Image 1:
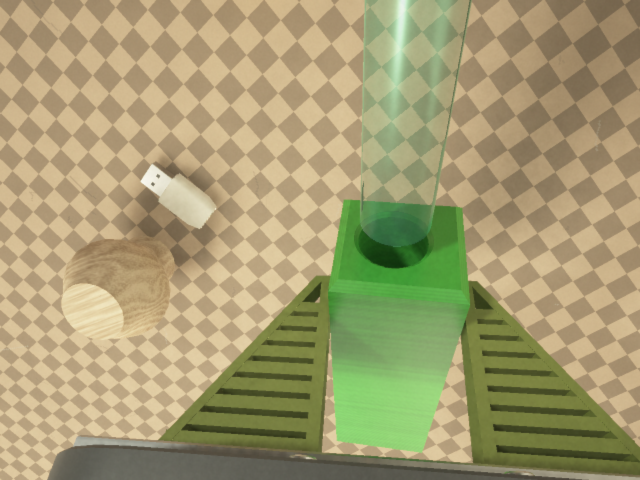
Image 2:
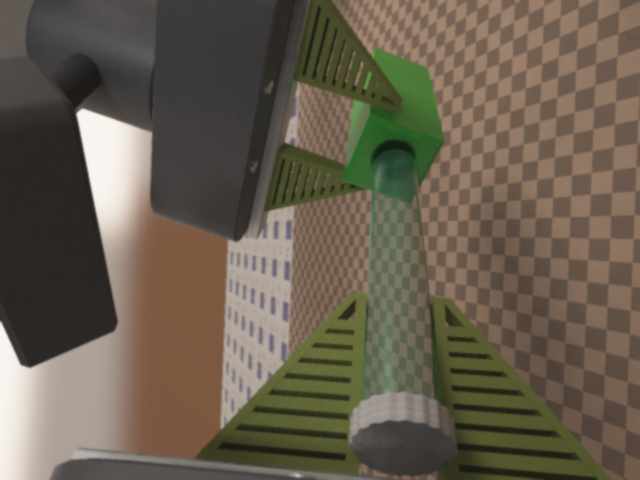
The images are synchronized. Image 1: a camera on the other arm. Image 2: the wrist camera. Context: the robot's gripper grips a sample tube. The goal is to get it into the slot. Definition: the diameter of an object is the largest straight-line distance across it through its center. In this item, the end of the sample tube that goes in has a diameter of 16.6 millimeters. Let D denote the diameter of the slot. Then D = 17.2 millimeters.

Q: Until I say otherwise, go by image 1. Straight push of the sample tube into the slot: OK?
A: Yes. It's lined up and straight, so slide it straight in.
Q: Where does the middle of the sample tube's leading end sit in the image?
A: (395, 222)
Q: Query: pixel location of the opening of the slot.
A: (393, 238)
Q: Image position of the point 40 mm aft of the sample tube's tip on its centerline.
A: (411, 58)
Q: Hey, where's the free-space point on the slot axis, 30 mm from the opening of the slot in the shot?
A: (403, 134)
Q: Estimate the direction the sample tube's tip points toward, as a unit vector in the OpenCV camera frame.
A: [0.05, 0.68, 0.73]
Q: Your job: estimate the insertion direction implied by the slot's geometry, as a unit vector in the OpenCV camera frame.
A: [0.05, 0.68, 0.73]
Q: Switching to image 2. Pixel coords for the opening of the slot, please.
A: (394, 161)
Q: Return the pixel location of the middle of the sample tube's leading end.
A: (394, 167)
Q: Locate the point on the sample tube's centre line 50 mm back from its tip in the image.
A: (396, 245)
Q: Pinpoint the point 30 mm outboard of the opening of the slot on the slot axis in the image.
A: (395, 201)
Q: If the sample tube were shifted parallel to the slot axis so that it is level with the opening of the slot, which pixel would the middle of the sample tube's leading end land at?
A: (394, 161)
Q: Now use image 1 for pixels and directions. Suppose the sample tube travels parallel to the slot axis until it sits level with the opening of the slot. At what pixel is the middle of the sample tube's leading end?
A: (393, 238)
